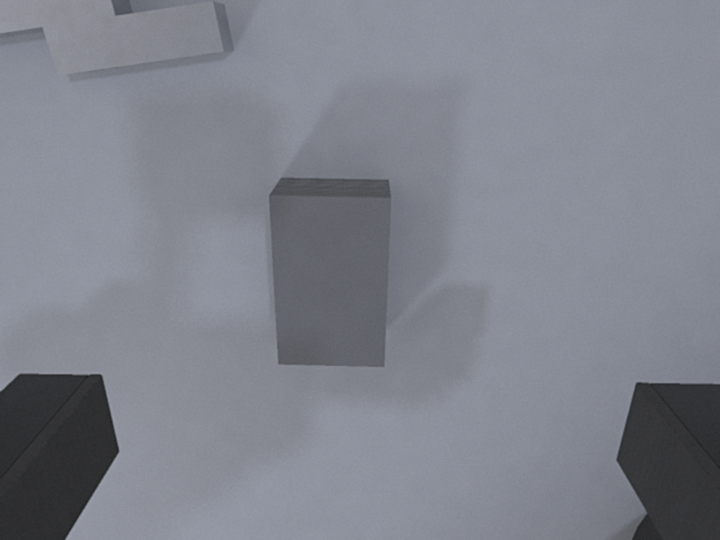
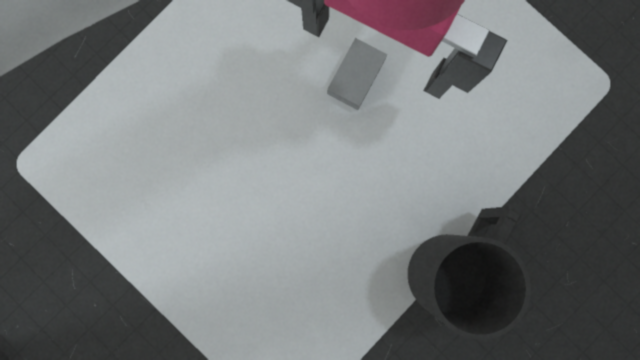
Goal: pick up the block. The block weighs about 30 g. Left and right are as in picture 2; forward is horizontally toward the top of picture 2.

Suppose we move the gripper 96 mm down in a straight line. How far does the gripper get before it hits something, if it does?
About 80 mm
